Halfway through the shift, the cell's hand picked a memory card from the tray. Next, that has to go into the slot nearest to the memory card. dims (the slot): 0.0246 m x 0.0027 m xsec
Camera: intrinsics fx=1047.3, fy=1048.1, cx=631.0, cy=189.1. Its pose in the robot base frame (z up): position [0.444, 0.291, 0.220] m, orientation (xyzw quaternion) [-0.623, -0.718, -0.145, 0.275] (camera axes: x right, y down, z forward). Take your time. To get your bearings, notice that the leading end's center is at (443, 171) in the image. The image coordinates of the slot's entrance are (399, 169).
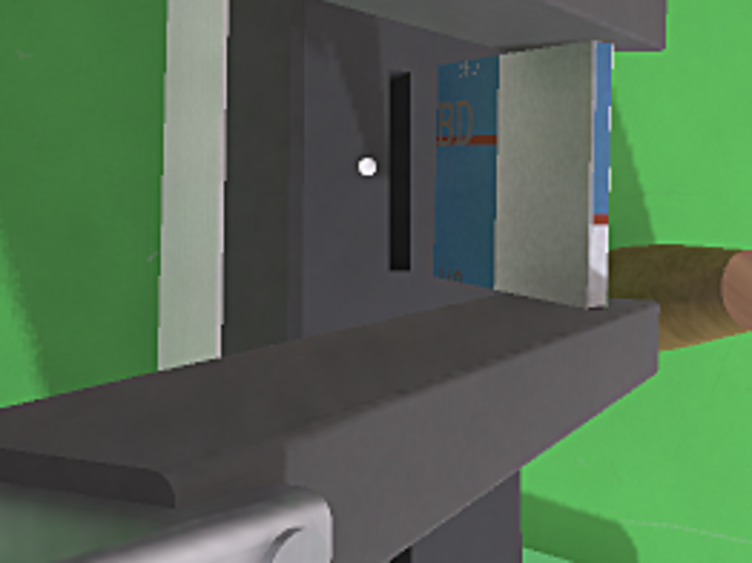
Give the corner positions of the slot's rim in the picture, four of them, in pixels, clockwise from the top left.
(388, 69), (409, 72), (410, 271), (389, 270)
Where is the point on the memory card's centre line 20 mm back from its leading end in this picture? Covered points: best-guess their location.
(532, 173)
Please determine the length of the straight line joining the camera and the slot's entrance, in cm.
13.0 cm
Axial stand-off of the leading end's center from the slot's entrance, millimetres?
9.8 mm
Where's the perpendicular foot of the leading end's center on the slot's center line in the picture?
(434, 156)
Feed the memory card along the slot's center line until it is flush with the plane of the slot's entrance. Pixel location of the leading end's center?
(408, 183)
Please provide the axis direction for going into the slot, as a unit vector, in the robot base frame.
[0.00, 0.00, -1.00]
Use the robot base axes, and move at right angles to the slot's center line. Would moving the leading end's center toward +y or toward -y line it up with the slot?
-y
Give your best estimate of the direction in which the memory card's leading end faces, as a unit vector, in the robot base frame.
[-0.15, -0.04, -0.99]
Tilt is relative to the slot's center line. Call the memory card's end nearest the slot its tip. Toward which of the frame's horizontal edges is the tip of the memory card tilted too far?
Toward the top edge
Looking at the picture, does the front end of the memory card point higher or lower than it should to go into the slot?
higher
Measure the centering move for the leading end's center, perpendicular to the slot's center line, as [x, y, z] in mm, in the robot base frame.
[-1.5, -1.3, 0.0]
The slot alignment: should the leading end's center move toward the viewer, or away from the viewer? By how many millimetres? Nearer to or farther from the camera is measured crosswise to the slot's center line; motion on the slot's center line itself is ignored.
Toward, 0.4 mm
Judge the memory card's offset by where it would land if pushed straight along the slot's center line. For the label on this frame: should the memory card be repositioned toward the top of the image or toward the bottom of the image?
Top
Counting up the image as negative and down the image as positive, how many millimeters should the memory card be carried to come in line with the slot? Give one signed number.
-1.9 mm
